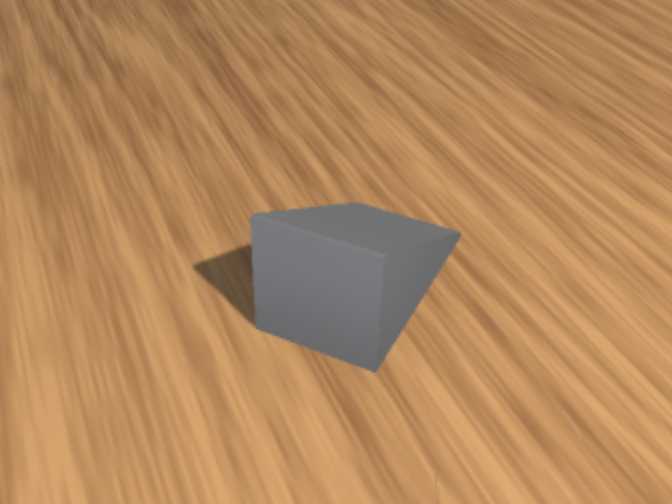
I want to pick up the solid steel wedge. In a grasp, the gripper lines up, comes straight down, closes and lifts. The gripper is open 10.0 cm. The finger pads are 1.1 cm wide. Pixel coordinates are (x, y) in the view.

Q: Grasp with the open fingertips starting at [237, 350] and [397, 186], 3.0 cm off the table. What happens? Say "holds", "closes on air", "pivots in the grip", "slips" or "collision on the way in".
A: slips
